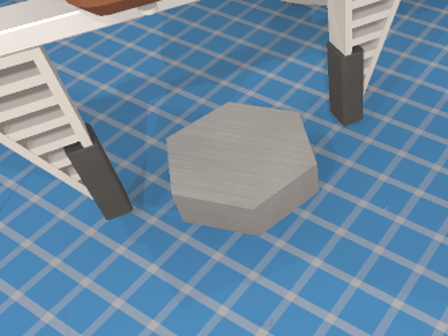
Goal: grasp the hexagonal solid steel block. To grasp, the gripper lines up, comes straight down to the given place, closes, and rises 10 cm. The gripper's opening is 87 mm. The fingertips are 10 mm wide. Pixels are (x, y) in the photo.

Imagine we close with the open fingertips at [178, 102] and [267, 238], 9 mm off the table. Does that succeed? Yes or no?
Yes
